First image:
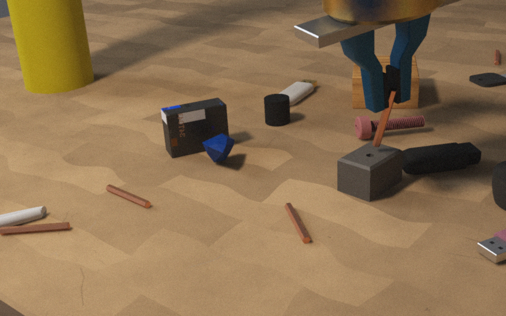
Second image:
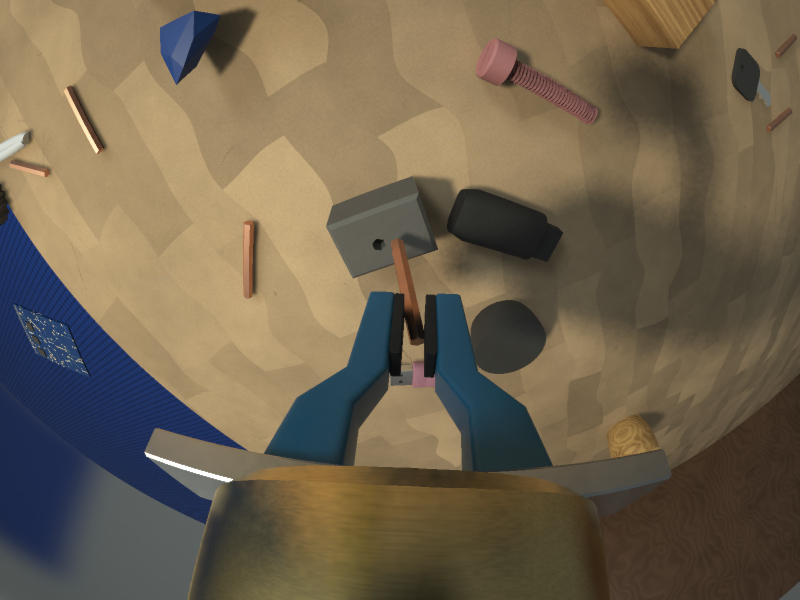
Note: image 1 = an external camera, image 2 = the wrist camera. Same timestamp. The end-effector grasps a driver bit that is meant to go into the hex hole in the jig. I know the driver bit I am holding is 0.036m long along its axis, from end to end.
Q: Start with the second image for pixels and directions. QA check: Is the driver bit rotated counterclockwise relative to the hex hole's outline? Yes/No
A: No
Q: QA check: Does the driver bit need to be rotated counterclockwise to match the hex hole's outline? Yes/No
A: Yes
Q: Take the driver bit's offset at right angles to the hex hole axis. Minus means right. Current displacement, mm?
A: -5.8 mm
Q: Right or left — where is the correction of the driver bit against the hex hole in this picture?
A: Left
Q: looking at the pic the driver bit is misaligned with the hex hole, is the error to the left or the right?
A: to the right
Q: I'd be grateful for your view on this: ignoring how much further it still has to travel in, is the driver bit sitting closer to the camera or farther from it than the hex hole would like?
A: closer
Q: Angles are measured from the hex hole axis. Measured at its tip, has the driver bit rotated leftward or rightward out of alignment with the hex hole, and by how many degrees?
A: Leftward, 4.2°
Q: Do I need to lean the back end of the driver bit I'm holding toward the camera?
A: Yes.
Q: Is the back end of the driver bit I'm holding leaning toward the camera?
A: No.
